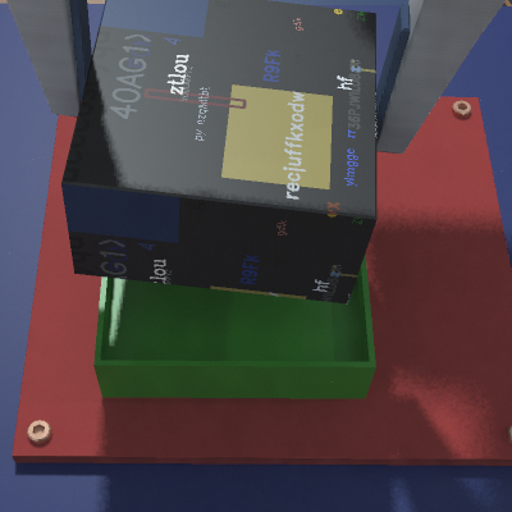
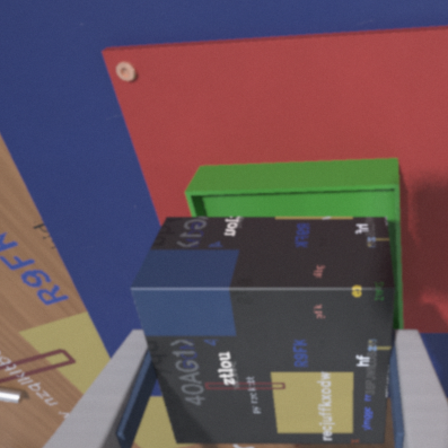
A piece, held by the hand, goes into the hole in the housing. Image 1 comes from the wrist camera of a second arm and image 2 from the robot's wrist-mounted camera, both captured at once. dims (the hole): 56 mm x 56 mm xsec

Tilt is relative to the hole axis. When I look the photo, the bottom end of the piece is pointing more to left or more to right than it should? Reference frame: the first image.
left
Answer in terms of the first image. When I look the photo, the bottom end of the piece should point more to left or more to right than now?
right
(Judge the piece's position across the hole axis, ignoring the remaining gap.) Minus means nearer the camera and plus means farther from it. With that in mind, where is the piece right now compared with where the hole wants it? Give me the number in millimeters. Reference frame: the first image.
+5 mm
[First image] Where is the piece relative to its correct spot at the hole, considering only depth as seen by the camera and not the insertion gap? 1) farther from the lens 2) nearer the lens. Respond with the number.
1
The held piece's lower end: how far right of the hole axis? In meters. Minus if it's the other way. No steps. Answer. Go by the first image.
-0.003
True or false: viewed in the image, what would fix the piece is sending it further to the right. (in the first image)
True
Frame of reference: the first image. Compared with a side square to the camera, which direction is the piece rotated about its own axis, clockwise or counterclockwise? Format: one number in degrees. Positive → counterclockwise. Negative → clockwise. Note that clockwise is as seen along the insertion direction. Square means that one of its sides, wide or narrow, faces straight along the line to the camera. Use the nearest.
-1
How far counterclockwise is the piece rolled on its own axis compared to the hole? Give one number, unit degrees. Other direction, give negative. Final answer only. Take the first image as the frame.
-5
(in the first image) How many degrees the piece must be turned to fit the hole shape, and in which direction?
5° counterclockwise
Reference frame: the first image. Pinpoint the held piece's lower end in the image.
x=223, y=187
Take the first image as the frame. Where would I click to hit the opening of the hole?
x=234, y=252
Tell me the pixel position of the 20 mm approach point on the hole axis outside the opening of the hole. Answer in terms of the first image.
x=236, y=191
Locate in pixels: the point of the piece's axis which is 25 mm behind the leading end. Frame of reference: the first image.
x=232, y=91
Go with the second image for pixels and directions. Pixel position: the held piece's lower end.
x=283, y=297
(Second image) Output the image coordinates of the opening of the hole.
x=303, y=270
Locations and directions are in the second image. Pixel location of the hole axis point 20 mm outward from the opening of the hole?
x=293, y=320
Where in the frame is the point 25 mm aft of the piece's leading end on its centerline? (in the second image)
x=272, y=374
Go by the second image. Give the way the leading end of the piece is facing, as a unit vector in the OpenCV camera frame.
[0.00, -0.53, 0.85]
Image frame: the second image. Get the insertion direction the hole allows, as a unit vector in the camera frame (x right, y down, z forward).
[0.06, -0.54, 0.84]
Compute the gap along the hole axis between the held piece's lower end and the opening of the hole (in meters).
0.016 m
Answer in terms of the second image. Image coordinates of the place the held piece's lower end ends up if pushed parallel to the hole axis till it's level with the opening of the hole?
x=292, y=258
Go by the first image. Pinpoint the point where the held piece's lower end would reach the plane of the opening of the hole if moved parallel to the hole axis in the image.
x=223, y=235
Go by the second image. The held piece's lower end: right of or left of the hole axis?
left
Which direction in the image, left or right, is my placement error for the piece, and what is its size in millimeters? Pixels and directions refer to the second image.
Left, 4 mm
